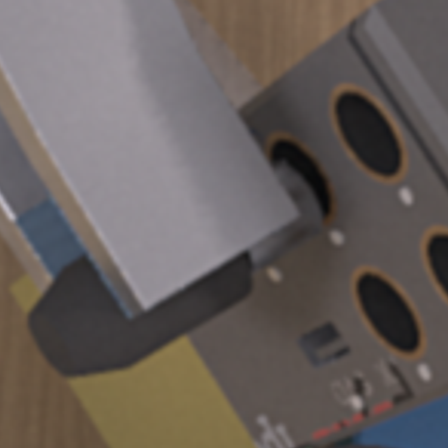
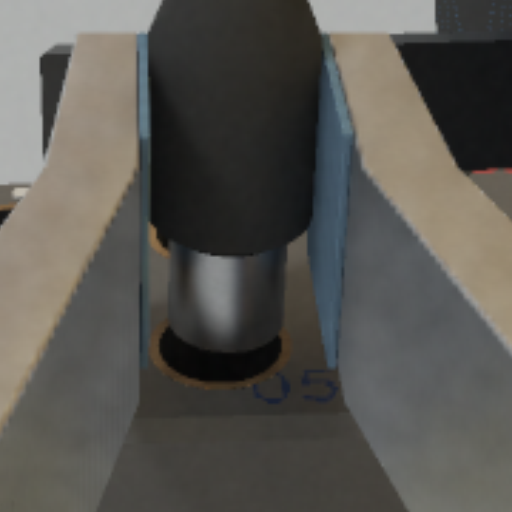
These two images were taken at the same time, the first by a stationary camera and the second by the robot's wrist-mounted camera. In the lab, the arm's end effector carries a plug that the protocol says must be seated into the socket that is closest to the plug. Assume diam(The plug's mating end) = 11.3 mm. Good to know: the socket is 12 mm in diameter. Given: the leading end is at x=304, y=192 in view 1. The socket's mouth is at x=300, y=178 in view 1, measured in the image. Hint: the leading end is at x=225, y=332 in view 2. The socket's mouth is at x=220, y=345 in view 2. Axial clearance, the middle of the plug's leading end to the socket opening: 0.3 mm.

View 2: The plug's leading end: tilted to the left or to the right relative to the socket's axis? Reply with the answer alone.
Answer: left

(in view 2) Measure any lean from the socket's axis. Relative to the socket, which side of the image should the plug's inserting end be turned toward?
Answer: Right

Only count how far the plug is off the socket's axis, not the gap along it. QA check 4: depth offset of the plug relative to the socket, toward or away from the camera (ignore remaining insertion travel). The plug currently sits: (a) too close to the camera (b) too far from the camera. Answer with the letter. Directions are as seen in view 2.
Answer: b

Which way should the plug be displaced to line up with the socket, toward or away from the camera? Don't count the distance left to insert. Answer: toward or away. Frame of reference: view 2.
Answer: toward

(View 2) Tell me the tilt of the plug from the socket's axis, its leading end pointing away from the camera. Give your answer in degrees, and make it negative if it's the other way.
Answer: -1
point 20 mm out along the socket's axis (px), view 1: x=171, y=254
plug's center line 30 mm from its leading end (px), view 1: x=109, y=309
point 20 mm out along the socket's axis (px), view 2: x=218, y=167
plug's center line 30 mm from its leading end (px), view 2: x=234, y=57
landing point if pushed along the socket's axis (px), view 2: x=225, y=334
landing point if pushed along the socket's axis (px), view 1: x=306, y=191
